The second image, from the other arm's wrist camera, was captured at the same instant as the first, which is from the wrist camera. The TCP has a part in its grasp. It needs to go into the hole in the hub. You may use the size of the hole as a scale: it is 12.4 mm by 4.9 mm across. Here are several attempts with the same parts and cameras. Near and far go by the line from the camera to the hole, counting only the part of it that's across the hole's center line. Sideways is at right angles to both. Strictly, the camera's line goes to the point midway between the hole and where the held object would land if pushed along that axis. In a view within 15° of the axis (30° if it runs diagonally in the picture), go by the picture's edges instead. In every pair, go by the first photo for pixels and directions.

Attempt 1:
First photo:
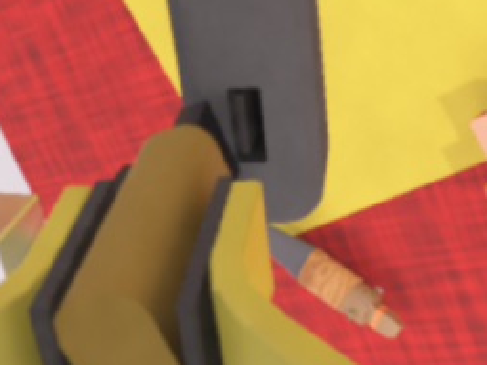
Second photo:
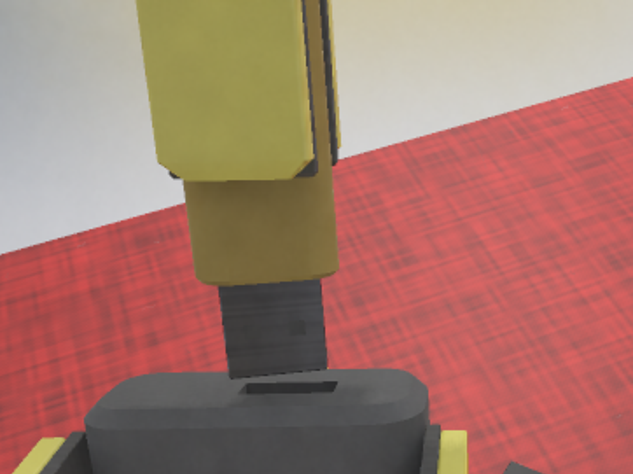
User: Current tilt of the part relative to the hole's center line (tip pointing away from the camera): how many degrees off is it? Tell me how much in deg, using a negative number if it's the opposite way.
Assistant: 0

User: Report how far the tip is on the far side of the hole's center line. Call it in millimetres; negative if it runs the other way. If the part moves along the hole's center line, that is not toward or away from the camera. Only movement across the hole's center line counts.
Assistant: 1.9

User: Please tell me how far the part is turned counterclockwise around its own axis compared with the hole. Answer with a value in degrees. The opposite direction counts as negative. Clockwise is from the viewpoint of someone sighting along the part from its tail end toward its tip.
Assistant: 16
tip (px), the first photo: (210, 139)
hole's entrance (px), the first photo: (247, 126)
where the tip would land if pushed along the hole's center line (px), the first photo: (215, 127)

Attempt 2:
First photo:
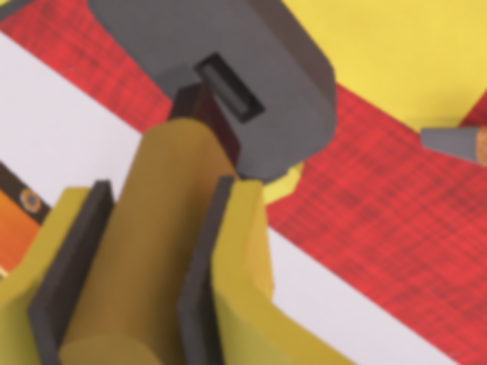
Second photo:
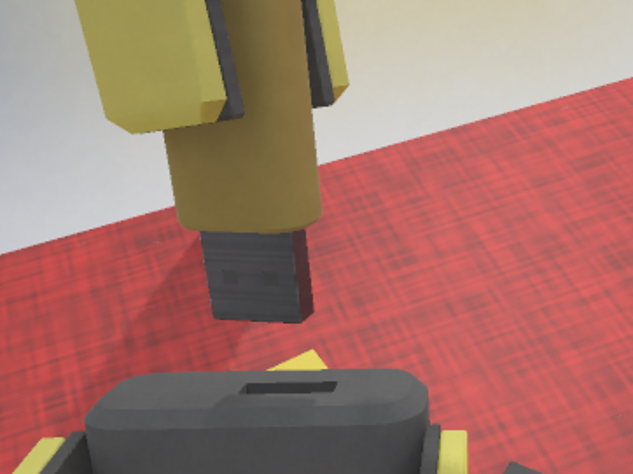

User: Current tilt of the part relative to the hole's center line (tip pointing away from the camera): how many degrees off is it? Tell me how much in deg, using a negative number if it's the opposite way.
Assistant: -4

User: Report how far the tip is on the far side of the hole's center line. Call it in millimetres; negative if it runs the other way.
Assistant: -0.7

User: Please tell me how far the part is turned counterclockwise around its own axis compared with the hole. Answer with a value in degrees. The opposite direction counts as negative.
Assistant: -13
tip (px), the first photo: (210, 117)
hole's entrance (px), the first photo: (229, 89)
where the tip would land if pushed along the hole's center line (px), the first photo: (216, 82)

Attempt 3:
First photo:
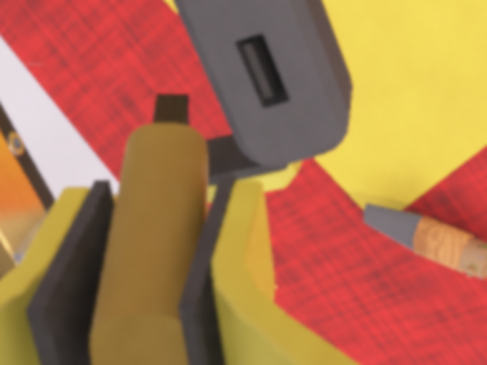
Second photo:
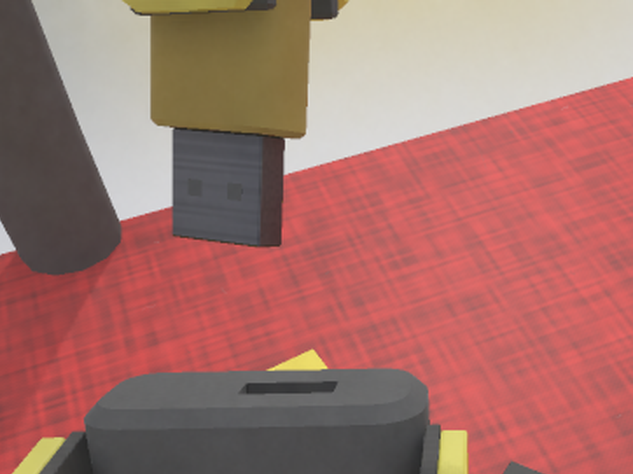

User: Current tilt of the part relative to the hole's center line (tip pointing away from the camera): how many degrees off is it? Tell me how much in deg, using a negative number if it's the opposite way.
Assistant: -1

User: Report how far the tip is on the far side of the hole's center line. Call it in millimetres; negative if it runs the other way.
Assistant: 3.9

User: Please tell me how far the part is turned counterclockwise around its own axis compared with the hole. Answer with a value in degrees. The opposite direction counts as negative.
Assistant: -23
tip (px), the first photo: (173, 129)
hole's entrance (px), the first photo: (262, 71)
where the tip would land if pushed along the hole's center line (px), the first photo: (198, 71)

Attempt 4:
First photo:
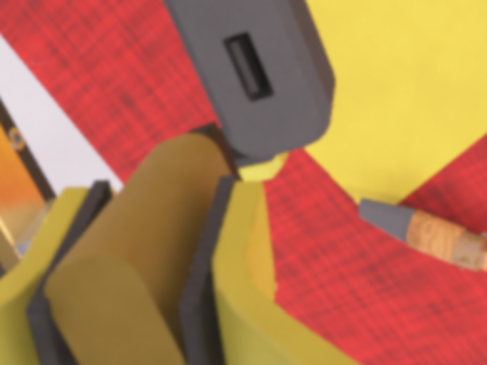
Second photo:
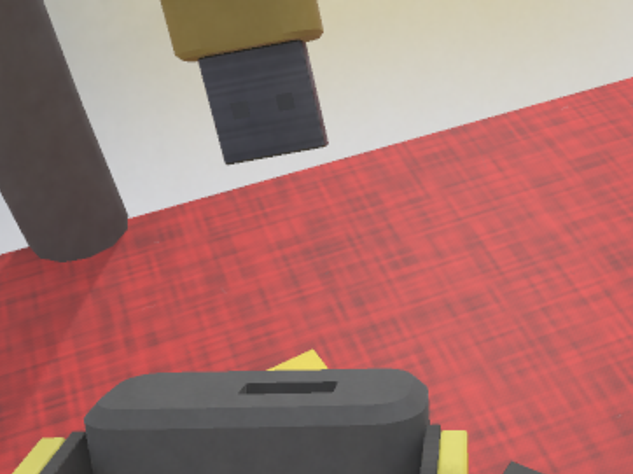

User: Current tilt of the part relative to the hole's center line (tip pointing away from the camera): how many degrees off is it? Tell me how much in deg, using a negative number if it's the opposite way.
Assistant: 7

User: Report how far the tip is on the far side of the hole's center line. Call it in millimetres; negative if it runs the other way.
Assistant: 2.0

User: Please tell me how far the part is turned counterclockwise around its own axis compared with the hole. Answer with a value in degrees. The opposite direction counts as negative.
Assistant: 3
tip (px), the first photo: (219, 161)
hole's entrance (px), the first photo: (248, 67)
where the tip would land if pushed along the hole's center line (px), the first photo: (246, 78)
